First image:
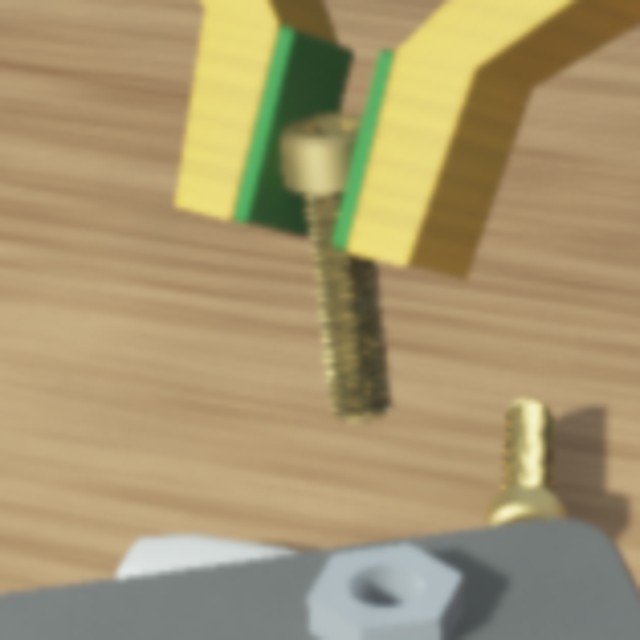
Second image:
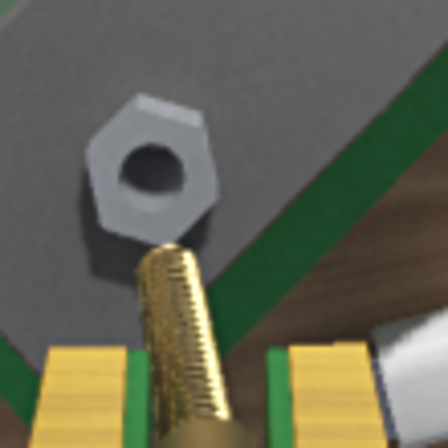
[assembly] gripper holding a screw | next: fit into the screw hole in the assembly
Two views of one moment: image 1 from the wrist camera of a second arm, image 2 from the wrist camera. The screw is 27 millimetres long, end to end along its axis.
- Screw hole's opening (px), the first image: (385, 585)
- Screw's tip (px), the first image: (361, 412)
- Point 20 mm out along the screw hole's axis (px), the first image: (375, 398)
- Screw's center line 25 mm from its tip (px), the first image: (333, 148)
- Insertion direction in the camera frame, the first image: [0.08, 0.93, 0.36]
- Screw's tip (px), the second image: (166, 275)
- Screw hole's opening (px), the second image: (151, 177)
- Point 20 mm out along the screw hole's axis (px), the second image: (142, 279)
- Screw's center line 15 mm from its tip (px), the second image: (190, 402)
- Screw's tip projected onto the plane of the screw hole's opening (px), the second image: (171, 186)
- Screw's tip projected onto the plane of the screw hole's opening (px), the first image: (370, 575)
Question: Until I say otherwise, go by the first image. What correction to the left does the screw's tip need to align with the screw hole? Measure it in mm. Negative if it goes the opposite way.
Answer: -1.3
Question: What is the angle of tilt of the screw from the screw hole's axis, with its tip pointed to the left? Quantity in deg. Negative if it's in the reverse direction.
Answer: -3
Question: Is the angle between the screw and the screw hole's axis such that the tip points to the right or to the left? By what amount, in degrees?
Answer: Right, 3°
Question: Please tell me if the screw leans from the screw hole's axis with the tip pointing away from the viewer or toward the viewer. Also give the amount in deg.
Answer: Toward, 12°
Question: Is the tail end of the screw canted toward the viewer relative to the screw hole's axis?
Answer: No
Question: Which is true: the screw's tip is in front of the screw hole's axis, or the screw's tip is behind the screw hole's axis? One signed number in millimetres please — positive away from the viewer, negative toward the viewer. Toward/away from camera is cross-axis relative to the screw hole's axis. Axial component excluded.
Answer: +1.8
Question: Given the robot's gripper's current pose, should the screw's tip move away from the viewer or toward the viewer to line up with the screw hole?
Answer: Toward
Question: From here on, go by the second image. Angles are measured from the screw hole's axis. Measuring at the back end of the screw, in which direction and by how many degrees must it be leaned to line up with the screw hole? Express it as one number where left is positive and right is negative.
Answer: +10°
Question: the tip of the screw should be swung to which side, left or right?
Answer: right
